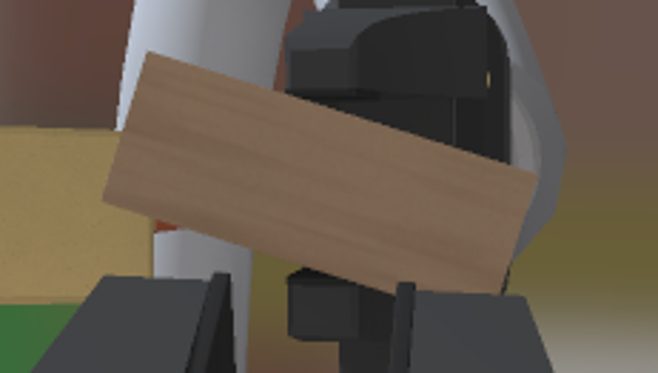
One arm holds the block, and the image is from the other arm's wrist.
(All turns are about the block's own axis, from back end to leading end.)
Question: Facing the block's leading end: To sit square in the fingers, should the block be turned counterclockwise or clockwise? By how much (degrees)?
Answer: 18 degrees counterclockwise

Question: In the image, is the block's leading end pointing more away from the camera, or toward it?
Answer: toward
